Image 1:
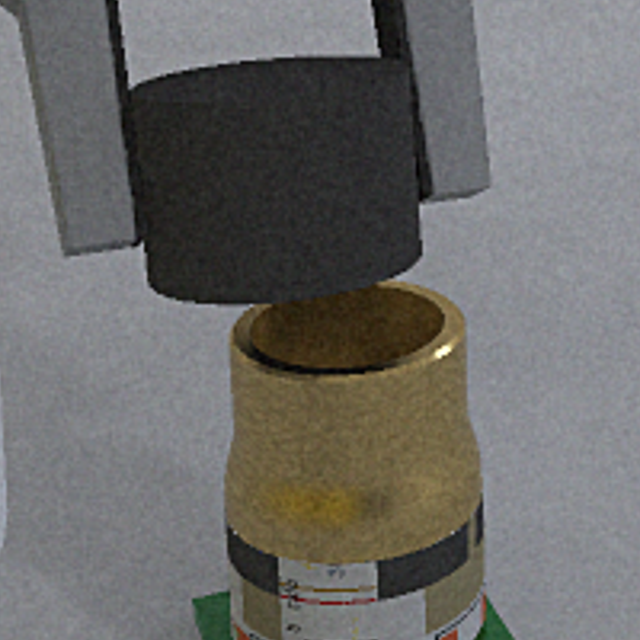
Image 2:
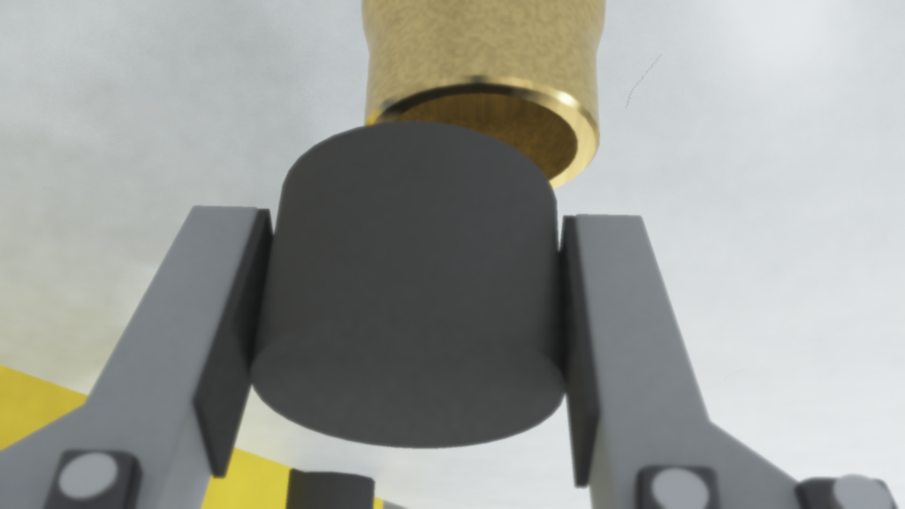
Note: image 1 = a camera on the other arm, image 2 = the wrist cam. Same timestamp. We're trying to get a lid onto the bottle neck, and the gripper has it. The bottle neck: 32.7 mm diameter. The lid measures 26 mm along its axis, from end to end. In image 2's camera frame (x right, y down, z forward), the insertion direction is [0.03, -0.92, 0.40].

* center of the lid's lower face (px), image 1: (287, 266)
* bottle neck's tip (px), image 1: (348, 324)
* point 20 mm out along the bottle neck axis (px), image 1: (342, 189)
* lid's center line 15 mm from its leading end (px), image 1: (277, 158)
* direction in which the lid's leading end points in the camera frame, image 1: [0.06, 0.99, 0.12]
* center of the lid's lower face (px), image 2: (419, 212)
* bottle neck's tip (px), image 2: (480, 149)
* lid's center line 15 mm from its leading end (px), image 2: (413, 309)
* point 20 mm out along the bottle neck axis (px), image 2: (478, 283)
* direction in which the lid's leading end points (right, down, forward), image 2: [0.03, -0.84, 0.54]
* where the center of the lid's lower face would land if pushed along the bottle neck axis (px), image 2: (422, 148)
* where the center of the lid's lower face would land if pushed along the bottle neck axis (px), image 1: (290, 334)

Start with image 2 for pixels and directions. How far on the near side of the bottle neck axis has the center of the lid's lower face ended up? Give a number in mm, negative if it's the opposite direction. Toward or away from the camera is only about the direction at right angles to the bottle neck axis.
-0.2

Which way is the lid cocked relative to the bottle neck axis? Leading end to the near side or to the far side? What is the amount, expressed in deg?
9° to the far side

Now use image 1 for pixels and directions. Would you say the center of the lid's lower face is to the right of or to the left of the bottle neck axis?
left

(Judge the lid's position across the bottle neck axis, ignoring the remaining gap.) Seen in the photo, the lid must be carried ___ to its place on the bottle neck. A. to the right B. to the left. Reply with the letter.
A

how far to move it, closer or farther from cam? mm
farther, 1.7 mm
